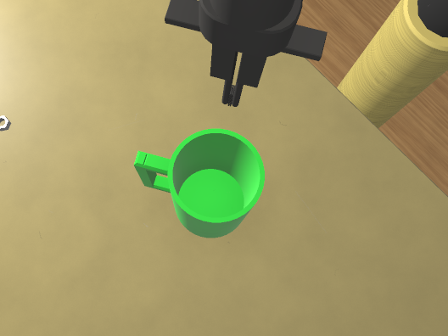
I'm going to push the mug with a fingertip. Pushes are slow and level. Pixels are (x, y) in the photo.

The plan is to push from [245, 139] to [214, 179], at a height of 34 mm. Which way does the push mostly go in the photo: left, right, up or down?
down

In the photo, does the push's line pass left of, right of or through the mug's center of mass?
Through it

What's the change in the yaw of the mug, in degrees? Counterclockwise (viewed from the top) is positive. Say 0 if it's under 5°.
0
